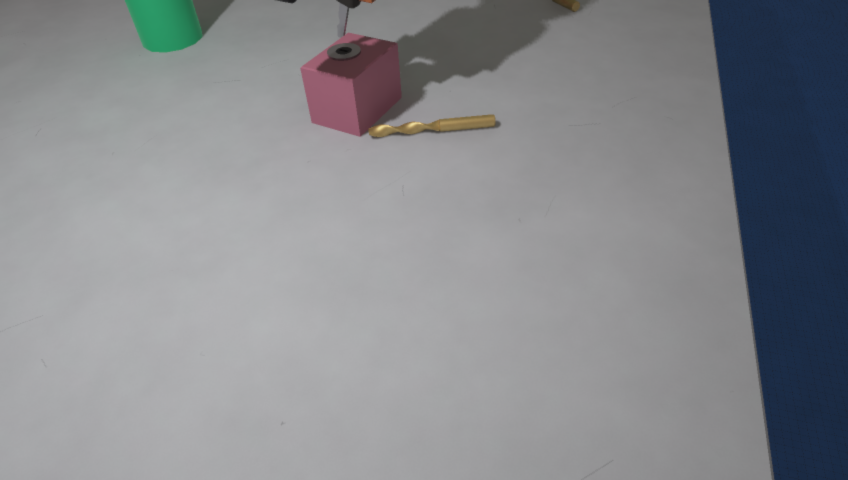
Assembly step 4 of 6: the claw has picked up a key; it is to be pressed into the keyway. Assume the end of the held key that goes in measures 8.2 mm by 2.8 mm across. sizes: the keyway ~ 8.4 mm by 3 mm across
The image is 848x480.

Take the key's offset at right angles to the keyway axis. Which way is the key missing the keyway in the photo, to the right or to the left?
It's missing it to the left.
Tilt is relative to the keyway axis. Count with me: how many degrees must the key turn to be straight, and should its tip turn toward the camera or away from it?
7 degrees, toward the camera.
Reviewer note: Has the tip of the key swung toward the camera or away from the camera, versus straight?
The tip has swung 7° away from the camera.
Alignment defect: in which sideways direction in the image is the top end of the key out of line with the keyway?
Right
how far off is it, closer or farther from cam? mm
farther, 11 mm
